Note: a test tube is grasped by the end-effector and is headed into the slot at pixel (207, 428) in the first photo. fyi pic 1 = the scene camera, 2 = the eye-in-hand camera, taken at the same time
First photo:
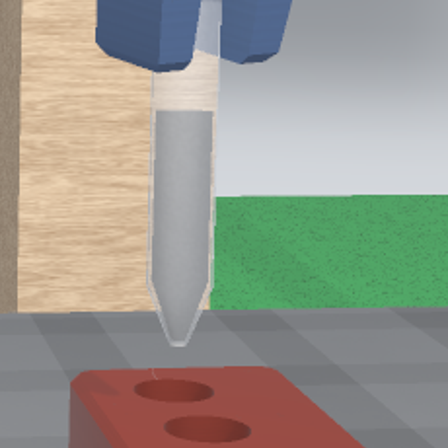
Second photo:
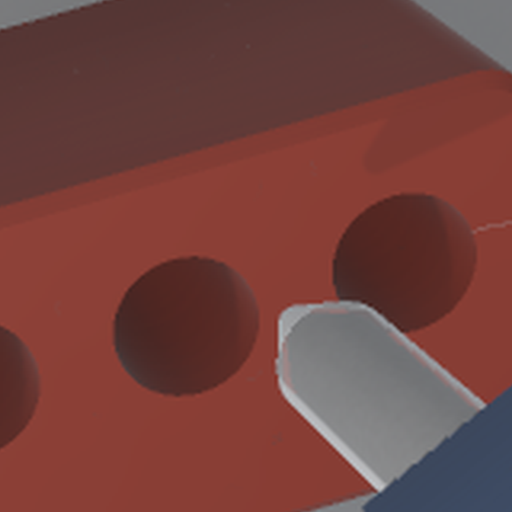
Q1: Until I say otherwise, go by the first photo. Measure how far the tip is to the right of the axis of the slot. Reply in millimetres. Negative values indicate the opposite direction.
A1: -4.9
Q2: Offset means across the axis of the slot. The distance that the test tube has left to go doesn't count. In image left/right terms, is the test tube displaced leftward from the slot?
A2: Yes
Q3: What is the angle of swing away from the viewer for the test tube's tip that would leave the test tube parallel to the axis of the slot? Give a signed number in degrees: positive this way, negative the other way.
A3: +5
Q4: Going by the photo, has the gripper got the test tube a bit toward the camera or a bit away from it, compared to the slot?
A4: A bit away from the camera, 5.8 mm.
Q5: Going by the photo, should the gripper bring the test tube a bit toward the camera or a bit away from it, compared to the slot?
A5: A bit toward the camera, 5.8 mm.
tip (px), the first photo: [177, 345]
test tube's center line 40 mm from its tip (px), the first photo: [185, 82]
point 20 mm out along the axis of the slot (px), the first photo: [212, 299]
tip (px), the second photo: [293, 320]
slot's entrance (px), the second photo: [186, 327]
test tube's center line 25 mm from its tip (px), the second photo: [420, 438]
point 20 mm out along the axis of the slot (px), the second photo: [250, 417]
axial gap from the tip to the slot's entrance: 11.2 mm
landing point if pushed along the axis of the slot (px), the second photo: [255, 273]
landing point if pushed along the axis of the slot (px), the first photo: [175, 415]
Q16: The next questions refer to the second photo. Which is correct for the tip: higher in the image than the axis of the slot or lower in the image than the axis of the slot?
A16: higher
